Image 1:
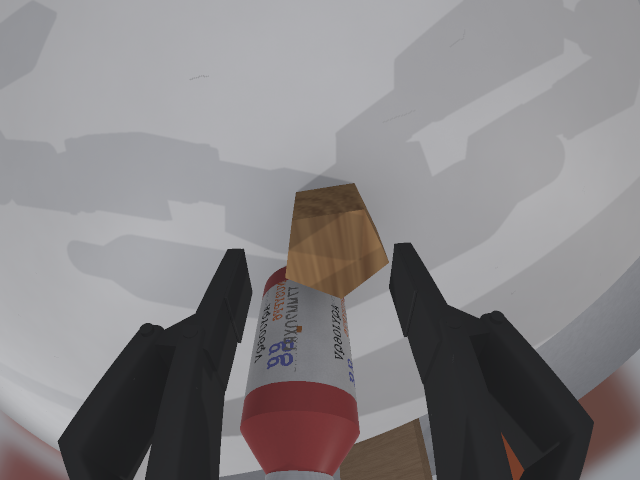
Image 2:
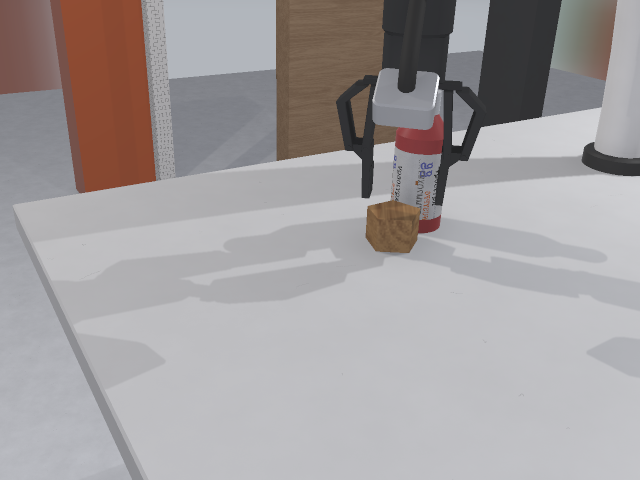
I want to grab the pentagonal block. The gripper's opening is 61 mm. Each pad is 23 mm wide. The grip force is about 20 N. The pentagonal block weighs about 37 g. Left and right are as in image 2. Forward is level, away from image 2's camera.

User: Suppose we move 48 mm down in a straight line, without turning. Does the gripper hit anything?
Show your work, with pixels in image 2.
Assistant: Path of the gripper's tip: (402, 197) to (398, 242)
Height above the table: 51 mm to 3 mm
After 18 mm, a finger hits the pentagonal block at (370, 206).
Answer: Yes.
